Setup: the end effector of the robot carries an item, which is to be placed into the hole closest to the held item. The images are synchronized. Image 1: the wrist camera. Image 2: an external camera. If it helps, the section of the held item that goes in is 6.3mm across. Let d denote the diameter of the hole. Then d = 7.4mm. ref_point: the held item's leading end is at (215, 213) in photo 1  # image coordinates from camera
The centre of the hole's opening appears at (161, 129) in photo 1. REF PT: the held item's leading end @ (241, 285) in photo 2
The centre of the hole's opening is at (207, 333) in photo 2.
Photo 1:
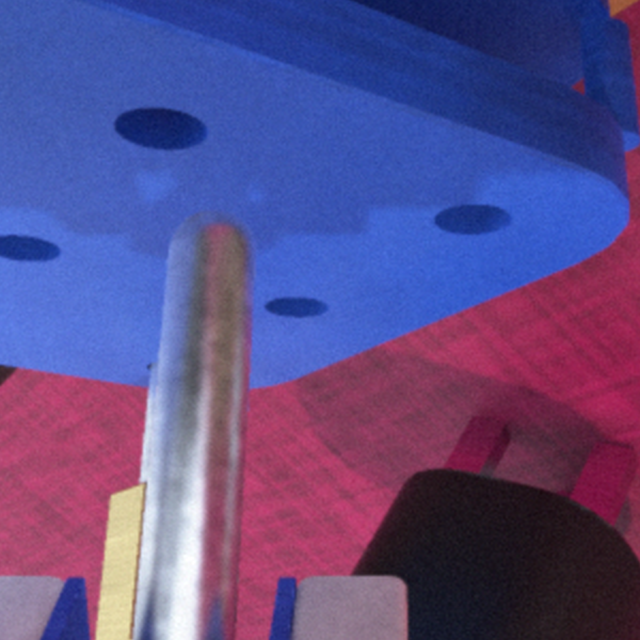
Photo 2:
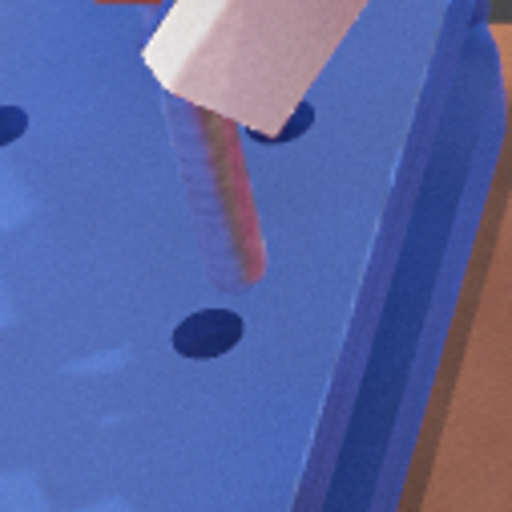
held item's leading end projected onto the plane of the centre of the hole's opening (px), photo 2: (256, 351)
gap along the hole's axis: 8.6 mm

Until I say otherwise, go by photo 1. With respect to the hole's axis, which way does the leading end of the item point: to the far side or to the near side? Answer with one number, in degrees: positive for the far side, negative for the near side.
0
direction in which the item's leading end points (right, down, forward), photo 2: [0.27, 0.60, 0.75]
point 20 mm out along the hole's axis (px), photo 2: (168, 176)

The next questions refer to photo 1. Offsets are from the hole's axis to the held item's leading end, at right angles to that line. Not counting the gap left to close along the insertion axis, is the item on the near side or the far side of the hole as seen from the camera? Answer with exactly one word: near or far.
near
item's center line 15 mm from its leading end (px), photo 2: (212, 163)
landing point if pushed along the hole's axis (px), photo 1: (223, 110)
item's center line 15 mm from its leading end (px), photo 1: (200, 416)
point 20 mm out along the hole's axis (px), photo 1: (136, 376)

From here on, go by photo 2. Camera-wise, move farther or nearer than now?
Farther

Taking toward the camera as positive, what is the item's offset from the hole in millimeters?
4.6 mm
